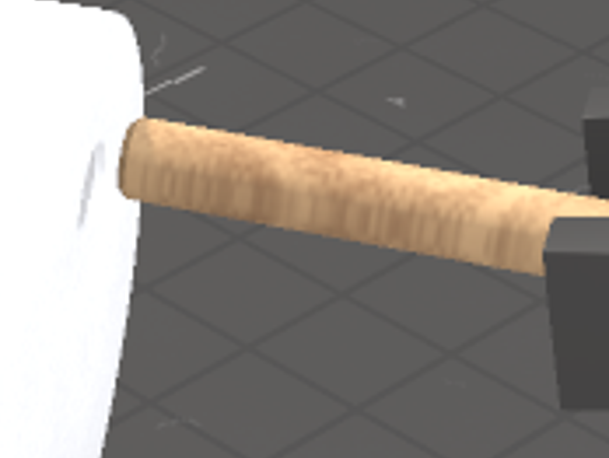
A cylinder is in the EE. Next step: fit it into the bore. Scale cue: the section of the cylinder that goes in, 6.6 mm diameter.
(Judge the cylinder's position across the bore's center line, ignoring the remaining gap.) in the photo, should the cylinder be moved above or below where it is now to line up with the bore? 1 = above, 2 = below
2
